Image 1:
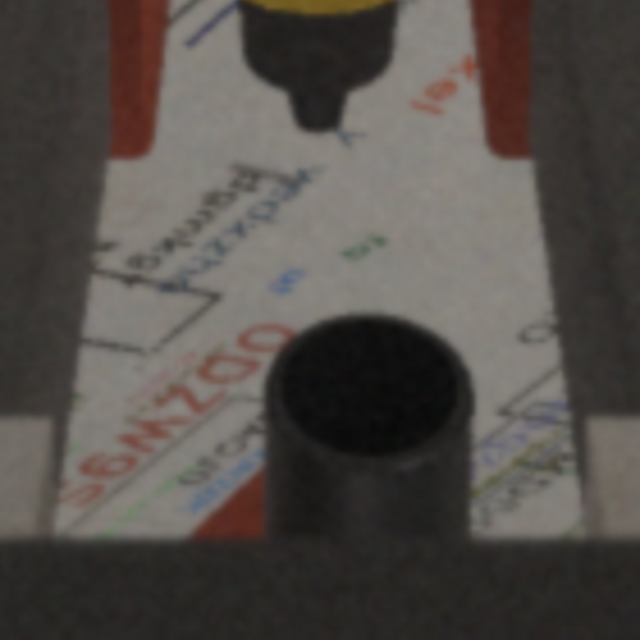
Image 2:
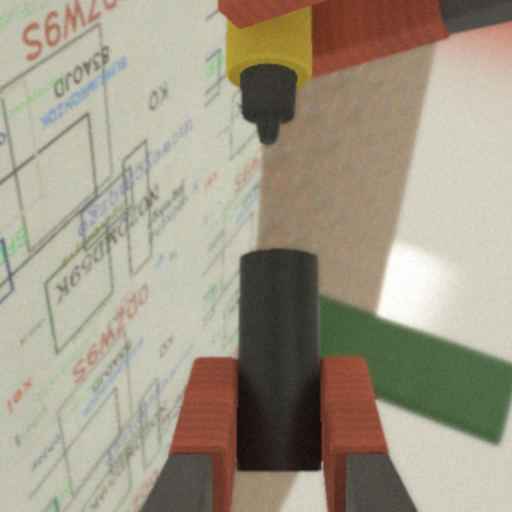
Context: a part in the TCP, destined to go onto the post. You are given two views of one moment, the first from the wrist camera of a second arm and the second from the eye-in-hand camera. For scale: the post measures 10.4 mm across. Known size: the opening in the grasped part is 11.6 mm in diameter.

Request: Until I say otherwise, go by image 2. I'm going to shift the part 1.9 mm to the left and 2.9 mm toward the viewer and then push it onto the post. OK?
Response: Yes. It's already straight, so go ahead.
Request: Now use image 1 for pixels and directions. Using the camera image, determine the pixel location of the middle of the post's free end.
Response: (317,117)
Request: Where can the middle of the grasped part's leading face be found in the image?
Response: (369,386)
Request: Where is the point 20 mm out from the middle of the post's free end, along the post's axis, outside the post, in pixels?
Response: (316,379)
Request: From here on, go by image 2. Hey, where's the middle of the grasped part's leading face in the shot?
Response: (279,257)
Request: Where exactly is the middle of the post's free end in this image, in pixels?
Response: (268,142)
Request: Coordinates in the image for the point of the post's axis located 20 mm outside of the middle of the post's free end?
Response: (267,252)
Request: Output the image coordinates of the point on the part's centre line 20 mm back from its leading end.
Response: (279,375)
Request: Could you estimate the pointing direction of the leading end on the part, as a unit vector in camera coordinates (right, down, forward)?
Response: [0.00, -0.96, 0.28]
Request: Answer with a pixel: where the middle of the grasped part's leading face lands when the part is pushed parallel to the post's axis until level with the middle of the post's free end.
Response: (279,148)
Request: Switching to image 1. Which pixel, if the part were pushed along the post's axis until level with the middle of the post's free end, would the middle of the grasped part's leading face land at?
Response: (372,121)
